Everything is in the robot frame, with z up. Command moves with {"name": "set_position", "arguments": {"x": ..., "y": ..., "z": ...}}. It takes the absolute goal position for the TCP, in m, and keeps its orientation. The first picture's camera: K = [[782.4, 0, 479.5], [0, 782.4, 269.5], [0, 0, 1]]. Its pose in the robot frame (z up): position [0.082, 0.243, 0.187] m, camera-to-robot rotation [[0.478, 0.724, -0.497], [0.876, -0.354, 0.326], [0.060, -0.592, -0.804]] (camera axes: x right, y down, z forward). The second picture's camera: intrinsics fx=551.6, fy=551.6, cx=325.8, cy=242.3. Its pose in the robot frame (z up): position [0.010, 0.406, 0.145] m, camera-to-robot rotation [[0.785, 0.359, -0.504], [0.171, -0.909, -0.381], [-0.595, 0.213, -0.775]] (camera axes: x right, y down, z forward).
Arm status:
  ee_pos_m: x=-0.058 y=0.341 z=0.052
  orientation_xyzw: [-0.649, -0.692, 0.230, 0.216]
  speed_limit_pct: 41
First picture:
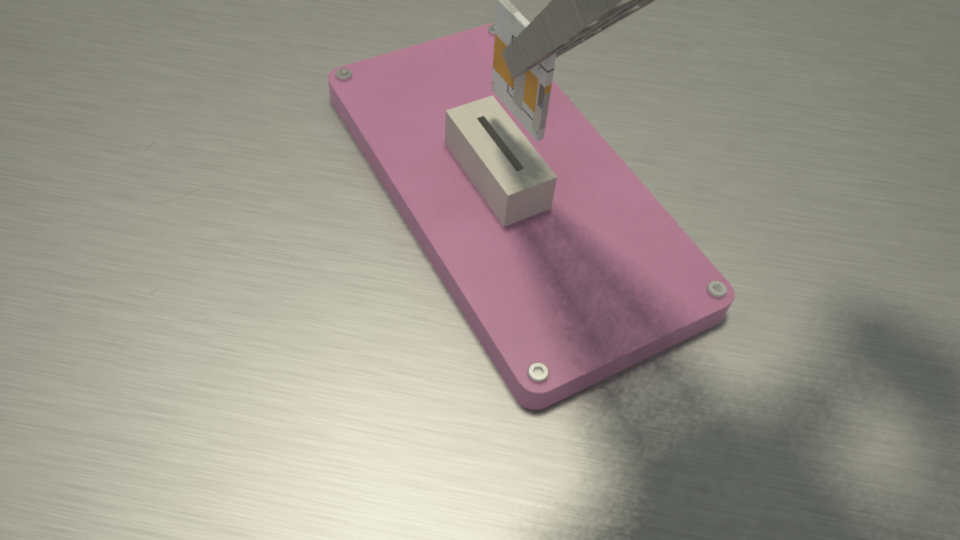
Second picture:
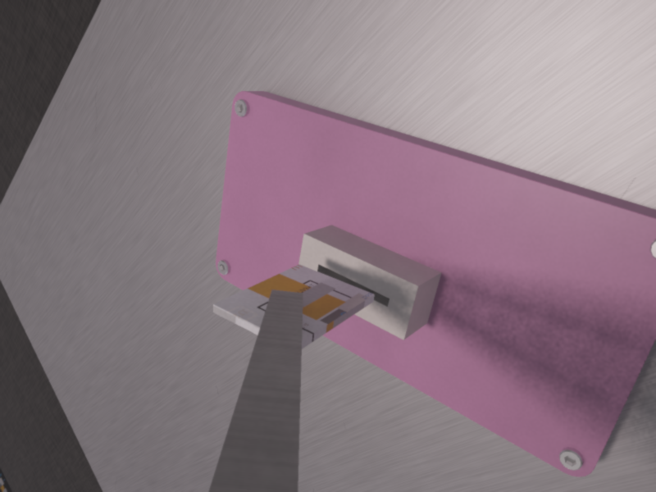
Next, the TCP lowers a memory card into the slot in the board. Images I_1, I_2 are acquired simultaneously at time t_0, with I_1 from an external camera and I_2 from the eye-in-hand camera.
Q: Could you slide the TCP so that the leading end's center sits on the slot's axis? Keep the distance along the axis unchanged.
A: {"name": "set_position", "arguments": {"x": -0.059, "y": 0.337, "z": 0.052}}

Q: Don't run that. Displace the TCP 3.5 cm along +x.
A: {"name": "set_position", "arguments": {"x": -0.023, "y": 0.341, "z": 0.052}}
